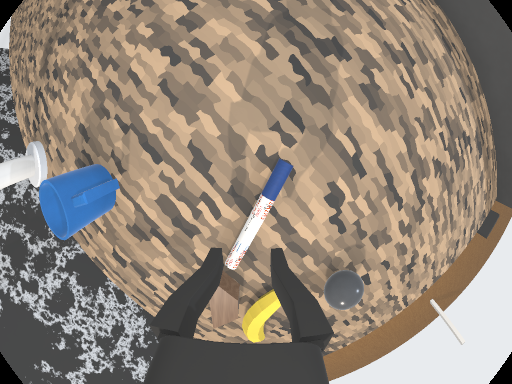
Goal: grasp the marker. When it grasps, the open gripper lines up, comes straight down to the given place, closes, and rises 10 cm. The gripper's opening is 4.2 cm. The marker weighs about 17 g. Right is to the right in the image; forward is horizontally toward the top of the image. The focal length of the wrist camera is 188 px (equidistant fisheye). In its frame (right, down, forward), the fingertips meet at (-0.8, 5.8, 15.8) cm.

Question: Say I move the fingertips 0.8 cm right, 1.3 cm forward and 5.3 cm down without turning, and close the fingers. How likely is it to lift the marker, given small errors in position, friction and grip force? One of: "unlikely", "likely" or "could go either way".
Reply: likely
